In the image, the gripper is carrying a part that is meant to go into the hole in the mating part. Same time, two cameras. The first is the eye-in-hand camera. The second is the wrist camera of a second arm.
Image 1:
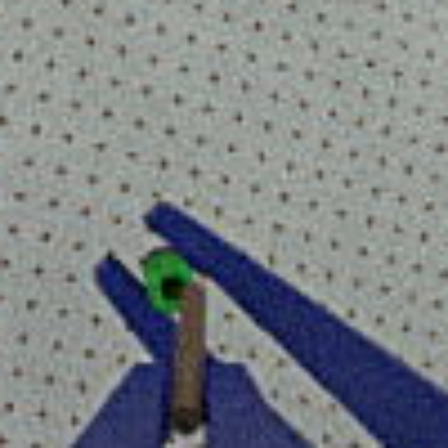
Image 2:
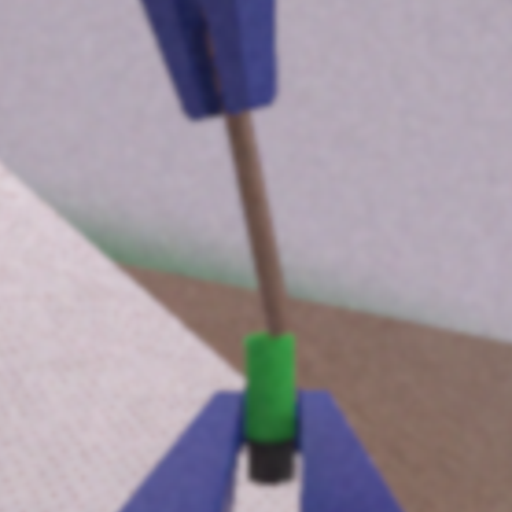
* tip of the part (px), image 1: (194, 293)
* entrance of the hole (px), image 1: (173, 289)
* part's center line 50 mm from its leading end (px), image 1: (186, 413)
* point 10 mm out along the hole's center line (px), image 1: (178, 300)
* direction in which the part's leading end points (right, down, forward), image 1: [0.00, -0.39, 0.92]
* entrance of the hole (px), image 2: (269, 336)
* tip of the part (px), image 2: (281, 333)
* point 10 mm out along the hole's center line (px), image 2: (268, 274)
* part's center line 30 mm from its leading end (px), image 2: (243, 146)
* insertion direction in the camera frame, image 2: [0.01, 0.96, 0.26]
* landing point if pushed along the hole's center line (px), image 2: (281, 339)
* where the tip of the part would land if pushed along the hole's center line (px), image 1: (193, 292)
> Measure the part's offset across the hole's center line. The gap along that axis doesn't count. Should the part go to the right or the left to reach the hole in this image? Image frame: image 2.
The left
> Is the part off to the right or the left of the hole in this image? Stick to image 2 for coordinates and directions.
The right
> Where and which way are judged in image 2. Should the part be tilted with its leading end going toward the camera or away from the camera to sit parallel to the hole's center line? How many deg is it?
toward, 1°
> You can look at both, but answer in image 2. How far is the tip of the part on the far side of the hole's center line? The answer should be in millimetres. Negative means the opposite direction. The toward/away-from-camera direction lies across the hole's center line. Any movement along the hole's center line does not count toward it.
-2.8
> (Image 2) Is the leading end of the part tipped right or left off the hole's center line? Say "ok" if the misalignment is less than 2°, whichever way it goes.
right
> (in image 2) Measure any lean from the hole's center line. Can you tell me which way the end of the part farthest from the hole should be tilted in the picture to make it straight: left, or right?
Right
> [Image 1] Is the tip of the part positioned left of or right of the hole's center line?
right
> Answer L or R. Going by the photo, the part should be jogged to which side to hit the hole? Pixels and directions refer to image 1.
L
